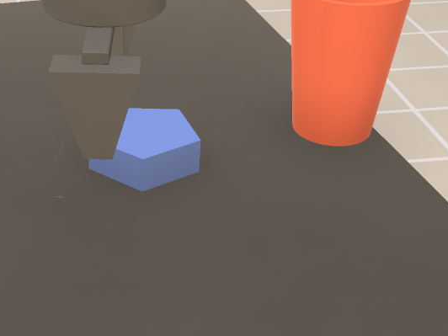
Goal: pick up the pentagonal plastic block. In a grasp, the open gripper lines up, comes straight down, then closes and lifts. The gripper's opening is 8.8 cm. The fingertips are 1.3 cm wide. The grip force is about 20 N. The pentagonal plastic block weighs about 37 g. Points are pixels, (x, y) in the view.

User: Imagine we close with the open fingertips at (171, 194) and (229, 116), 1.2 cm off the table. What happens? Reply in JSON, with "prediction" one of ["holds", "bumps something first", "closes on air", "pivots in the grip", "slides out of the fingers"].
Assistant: {"prediction": "slides out of the fingers"}
